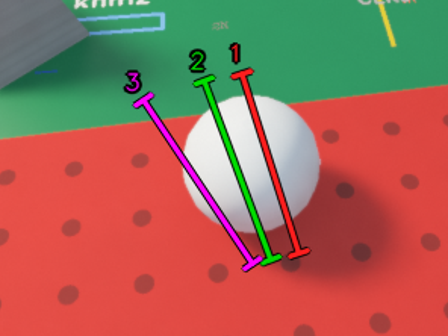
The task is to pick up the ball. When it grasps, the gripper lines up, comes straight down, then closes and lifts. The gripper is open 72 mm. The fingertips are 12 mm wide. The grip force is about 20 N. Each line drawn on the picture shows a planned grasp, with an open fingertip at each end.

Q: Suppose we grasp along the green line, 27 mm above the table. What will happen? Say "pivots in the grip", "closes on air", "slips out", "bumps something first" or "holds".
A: holds
